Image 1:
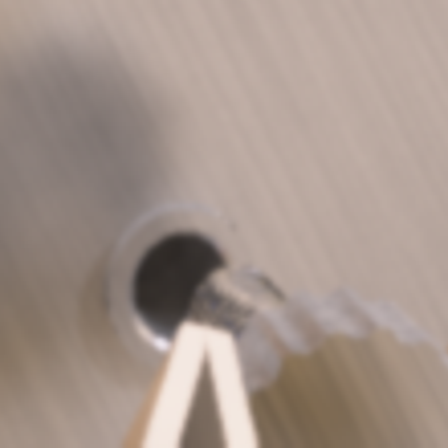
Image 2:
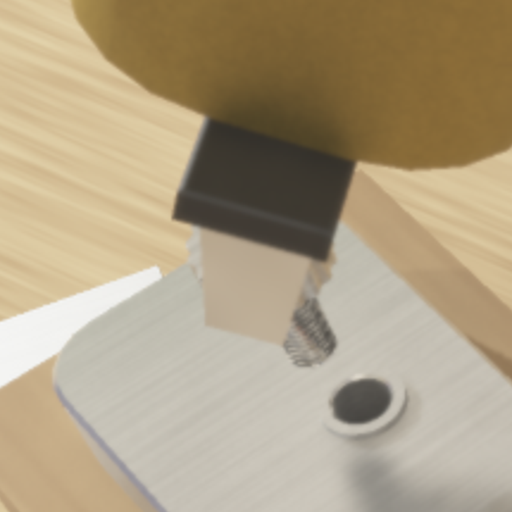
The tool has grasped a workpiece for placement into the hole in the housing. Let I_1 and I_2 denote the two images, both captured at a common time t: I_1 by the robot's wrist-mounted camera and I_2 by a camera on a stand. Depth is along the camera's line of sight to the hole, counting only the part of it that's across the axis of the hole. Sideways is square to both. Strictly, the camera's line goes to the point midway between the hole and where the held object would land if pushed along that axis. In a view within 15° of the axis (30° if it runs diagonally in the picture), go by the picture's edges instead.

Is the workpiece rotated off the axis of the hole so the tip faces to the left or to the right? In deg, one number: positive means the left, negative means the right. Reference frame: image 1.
-2.4

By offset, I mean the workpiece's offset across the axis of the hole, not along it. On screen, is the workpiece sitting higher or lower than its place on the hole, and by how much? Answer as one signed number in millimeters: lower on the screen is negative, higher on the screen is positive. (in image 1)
+4 mm

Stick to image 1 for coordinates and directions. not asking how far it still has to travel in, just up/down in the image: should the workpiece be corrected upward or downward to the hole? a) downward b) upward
a
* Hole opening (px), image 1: (183, 290)
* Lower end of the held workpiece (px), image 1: (235, 315)
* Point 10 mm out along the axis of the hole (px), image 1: (219, 337)
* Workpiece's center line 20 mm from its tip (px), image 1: (321, 432)
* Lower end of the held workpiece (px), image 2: (312, 348)
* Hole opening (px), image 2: (361, 399)
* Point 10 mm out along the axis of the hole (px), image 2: (344, 361)
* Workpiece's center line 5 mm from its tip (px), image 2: (302, 329)
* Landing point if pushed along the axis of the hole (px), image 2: (338, 405)
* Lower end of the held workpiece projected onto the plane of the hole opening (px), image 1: (181, 248)
